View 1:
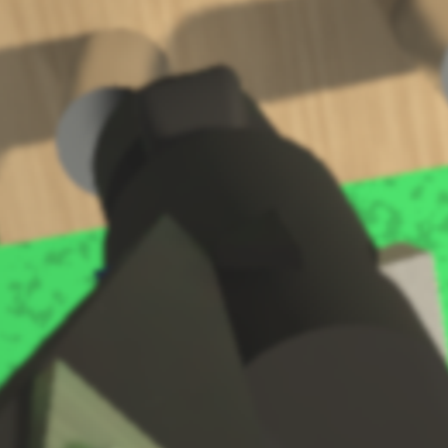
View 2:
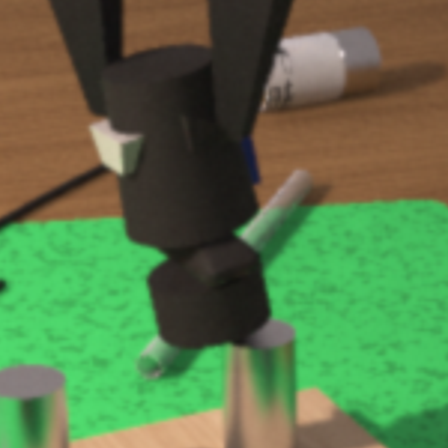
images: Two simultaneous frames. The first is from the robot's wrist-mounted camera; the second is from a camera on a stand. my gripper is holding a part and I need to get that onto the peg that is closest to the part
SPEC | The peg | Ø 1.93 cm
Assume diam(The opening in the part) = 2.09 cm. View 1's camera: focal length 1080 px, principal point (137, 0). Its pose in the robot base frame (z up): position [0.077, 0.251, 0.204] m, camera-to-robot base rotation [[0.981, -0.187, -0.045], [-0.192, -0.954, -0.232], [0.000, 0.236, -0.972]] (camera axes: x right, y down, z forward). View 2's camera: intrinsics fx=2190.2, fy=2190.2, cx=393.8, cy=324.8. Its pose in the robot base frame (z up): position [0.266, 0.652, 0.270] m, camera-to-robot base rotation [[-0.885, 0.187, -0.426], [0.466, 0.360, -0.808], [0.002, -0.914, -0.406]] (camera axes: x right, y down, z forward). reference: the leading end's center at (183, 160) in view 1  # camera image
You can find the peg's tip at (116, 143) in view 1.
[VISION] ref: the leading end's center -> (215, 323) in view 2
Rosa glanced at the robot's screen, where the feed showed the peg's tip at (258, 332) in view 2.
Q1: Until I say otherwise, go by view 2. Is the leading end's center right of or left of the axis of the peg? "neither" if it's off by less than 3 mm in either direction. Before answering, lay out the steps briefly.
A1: Leading end at (215, 323), peg at (258, 332)
Gap along the axis ≈ 3.3 mm
Pushed straight on, it lands at (216, 335)
Its miss has a component of 42.1 px left
Scale that way ≈ 3.99 px/mm
Offset = 42.1 / 3.99 = 10.6 mm
Answer: Left
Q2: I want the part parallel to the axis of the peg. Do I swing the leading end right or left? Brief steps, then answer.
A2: Leading end at (215, 323)
50 mm back along its center line: (174, 137)
If it were straight, that would be at (209, 133)
The difference has a component of 34.6 px left
At about 4.16 px/mm, that's 34.6 / 4.16 = 8.3 mm
Its back end leans asin(8.3 / 50) = 10° that way, so its leading end points right
Answer: Left
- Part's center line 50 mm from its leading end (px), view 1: (276, 341)
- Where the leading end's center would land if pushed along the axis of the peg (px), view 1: (183, 152)
